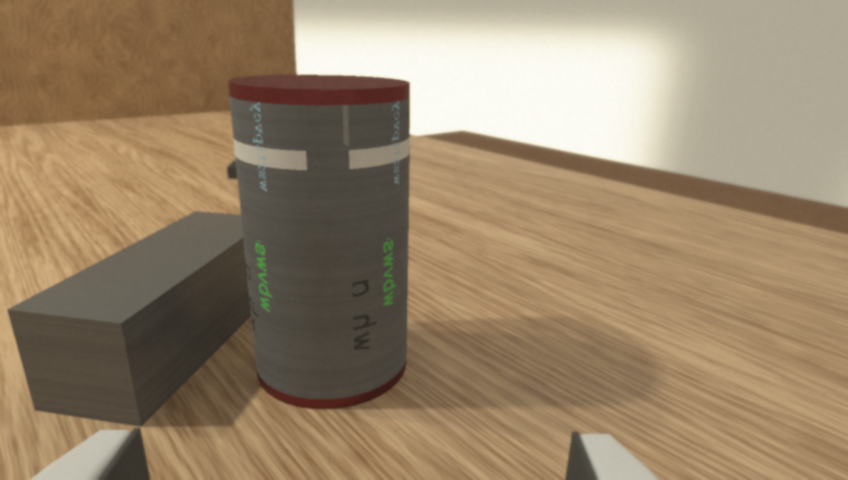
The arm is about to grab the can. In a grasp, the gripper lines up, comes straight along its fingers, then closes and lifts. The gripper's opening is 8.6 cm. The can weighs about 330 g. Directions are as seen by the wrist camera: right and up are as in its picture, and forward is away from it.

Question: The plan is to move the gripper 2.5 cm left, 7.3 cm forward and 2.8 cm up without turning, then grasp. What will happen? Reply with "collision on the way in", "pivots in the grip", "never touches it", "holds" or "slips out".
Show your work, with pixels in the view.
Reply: Open fingertips: [181, 286] and [436, 289]
Their height above the table: 5.8 cm
Way in: clear.
Between the pads: nothing. They close 1.0 cm short of it.
Answer: never touches it
